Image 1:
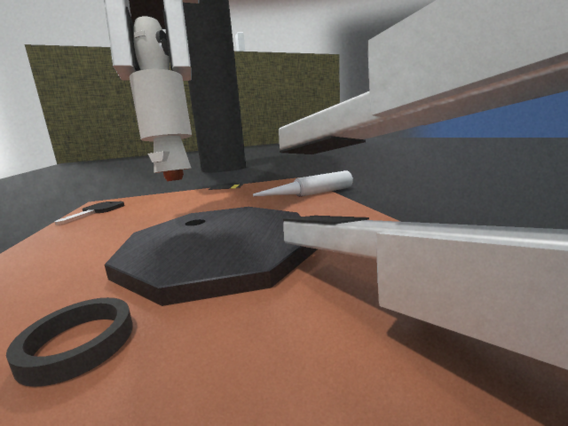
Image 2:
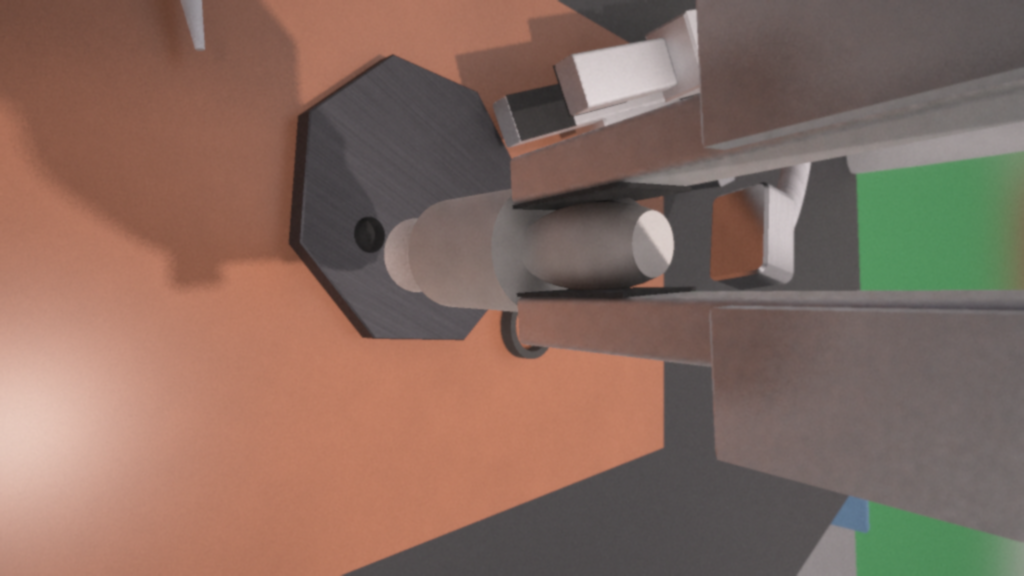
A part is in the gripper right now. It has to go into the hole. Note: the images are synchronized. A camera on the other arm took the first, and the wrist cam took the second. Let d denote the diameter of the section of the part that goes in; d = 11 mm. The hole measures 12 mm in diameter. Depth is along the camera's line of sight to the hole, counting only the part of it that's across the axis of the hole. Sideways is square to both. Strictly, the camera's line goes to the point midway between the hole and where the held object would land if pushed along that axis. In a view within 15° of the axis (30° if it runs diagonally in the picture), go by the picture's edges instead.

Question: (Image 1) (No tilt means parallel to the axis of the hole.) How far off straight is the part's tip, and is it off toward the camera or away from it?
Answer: 8°, toward the camera
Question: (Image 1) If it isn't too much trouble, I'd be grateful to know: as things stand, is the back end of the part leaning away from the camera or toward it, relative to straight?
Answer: Away
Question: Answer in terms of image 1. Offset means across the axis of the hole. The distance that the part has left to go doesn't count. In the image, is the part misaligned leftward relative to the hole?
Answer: Yes
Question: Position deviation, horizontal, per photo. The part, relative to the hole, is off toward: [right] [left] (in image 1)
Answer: Left
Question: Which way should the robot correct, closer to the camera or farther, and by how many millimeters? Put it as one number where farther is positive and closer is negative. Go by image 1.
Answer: -5 mm
